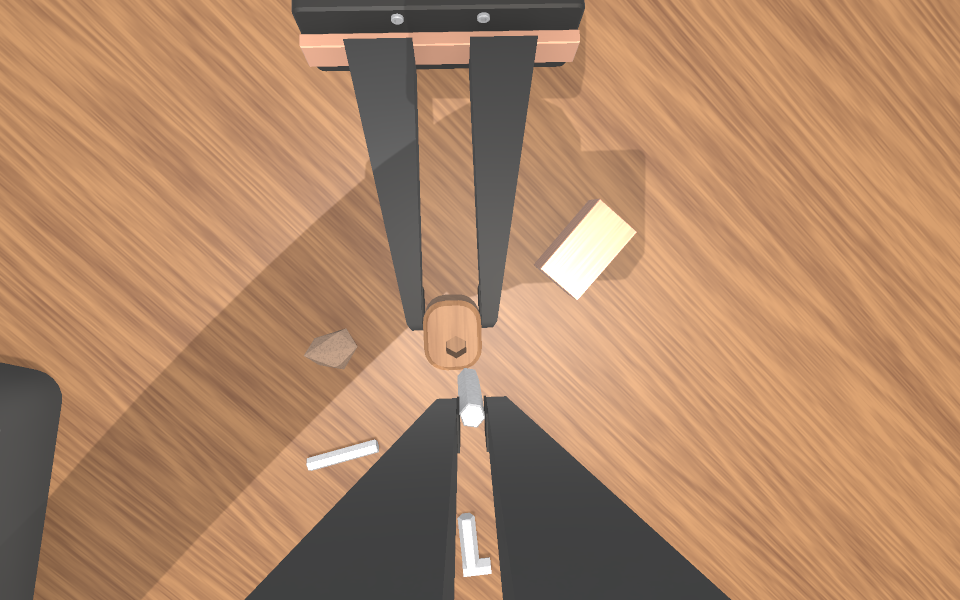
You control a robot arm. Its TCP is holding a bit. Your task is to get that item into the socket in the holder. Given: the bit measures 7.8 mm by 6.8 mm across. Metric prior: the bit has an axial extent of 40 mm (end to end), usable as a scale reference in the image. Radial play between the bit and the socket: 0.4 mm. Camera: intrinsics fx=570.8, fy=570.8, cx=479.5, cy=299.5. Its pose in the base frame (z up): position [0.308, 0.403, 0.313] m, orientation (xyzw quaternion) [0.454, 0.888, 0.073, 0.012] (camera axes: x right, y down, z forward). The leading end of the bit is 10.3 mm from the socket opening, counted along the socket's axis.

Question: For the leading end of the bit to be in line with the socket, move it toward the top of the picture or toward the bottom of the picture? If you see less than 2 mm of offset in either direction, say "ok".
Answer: Up
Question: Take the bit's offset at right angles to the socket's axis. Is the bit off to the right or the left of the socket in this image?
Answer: The right
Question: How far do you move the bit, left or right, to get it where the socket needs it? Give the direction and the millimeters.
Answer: 4 mm left
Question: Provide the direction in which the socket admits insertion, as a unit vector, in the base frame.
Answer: [0.00, -0.01, -1.00]
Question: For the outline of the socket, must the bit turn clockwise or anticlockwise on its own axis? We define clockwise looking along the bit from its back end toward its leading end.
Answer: Clockwise
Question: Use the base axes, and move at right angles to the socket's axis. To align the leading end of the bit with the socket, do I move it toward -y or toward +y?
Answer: -y
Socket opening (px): (456, 347)
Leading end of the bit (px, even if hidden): (468, 377)
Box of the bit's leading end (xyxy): [459, 369, 477, 385]
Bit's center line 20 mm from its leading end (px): (470, 394)
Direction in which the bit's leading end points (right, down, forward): [-0.05, -0.14, 0.99]
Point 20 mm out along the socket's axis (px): (456, 360)
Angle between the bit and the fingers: 2°
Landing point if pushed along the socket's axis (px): (467, 369)
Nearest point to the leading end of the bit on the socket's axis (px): (456, 353)
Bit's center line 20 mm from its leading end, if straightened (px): (470, 394)
